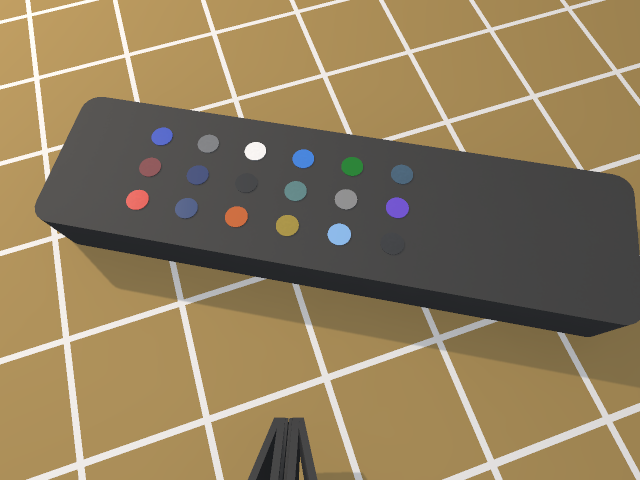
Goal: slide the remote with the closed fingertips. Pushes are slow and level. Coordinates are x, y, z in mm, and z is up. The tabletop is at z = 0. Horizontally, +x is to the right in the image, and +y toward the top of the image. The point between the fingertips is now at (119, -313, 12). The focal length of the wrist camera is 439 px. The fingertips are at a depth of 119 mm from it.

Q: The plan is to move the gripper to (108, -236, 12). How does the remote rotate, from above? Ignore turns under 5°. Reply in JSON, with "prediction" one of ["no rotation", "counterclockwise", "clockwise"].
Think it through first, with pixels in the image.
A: The push goes from (289, 430) to (265, 181).
In the image, it goes mostly up.
The center of mass is at (332, 211).
The push's line passes left of the center of mass.
Pushing up, left of the center of mass, turns it clockwise.
Answer: {"prediction": "clockwise"}
